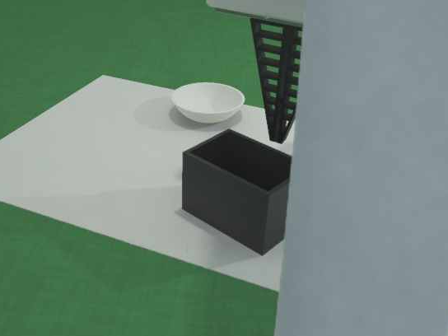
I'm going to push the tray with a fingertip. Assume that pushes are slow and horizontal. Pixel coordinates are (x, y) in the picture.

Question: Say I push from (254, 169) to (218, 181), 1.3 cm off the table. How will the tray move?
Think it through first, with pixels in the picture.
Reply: In the picture, it goes mostly left.
The center of mass is at (244, 192). Projected to the push's height, it's at (243, 204).
The push's line passes above the center of mass.
Pushing left, above the center of mass, turns it counterclockwise.
Answer: It slides, and turns counterclockwise by about 25° (seen from above).
